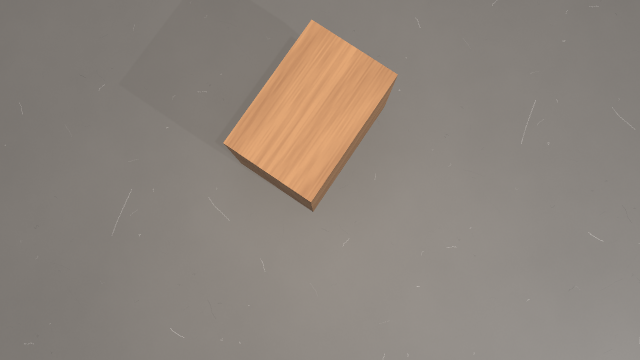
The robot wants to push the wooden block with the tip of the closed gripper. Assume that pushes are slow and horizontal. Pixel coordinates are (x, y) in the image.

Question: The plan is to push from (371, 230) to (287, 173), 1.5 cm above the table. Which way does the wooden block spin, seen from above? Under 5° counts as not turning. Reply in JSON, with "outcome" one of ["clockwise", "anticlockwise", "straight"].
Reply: {"outcome": "clockwise"}
